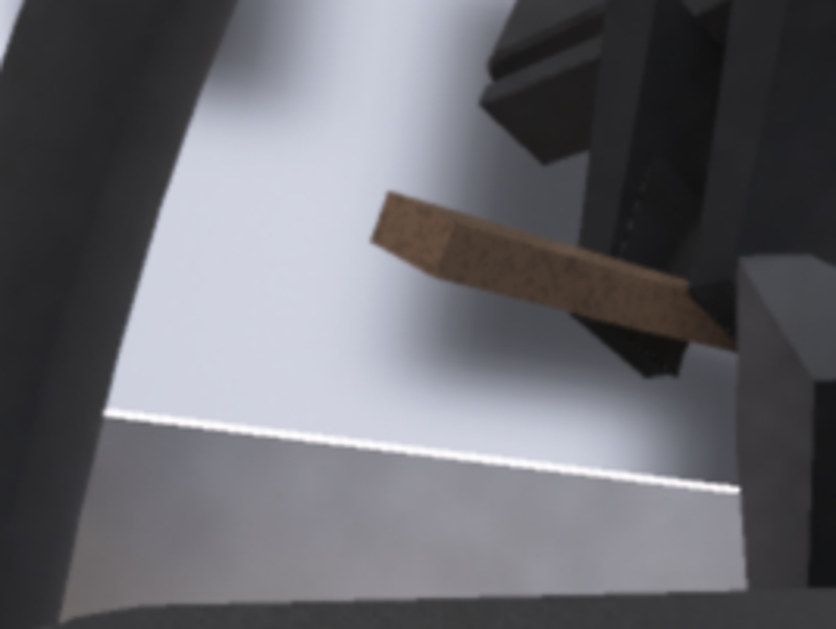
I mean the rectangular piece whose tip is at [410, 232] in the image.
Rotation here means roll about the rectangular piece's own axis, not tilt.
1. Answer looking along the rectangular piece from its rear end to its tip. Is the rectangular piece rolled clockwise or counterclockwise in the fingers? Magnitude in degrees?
28.2° counterclockwise
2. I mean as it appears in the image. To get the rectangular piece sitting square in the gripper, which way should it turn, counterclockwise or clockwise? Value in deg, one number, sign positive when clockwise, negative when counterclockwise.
-28.2
